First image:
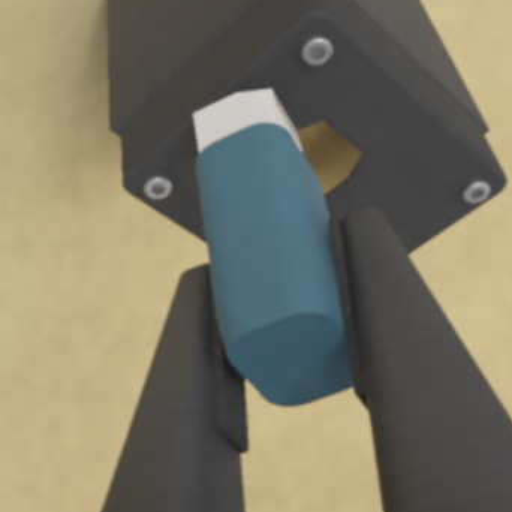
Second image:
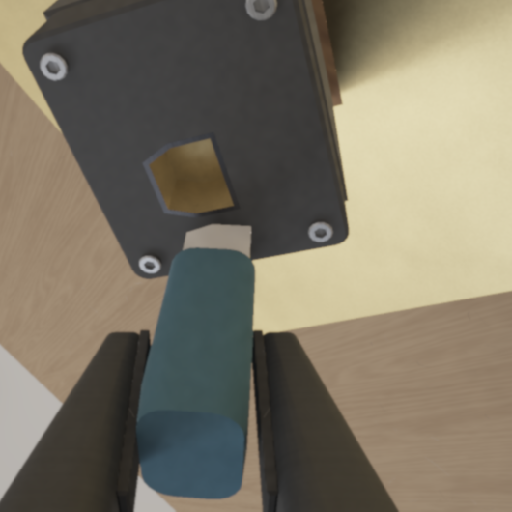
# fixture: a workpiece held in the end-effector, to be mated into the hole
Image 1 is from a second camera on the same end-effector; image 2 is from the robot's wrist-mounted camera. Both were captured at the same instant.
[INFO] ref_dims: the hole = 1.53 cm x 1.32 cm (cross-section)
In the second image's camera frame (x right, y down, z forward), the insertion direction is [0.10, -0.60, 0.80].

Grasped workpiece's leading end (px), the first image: (248, 126)
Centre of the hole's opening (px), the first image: (313, 160)
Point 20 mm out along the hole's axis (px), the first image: (336, 239)
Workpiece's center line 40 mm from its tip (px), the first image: (289, 318)
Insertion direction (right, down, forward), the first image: [-0.07, -0.68, 0.73]
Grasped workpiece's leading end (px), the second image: (218, 254)
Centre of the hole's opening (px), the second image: (190, 180)
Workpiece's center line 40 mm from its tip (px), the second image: (196, 414)
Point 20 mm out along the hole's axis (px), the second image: (174, 243)
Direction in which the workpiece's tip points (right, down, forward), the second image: [0.09, -0.56, 0.83]
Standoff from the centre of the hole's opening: 3.4 mm
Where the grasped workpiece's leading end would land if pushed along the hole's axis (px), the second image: (220, 244)
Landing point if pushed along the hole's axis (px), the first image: (246, 114)
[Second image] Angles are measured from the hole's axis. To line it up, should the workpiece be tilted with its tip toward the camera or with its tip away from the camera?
Tilt it 3° with its tip toward the camera.
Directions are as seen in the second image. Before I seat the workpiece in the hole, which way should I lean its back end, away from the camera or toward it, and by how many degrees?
Away from the camera, by 3 degrees.
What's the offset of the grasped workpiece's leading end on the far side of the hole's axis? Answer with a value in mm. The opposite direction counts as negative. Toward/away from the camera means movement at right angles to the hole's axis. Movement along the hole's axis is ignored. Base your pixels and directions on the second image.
+14.1
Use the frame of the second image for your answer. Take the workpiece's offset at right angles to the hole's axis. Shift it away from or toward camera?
Toward
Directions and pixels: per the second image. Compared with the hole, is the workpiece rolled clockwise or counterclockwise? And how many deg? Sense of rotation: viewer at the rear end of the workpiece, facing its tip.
Clockwise, 18°
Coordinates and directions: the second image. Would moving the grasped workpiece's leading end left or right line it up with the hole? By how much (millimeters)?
Left, 8.4 mm
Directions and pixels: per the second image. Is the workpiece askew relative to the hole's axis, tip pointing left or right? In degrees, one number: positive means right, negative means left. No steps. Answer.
0
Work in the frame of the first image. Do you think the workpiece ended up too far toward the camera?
Yes
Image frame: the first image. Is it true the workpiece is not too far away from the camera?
Yes
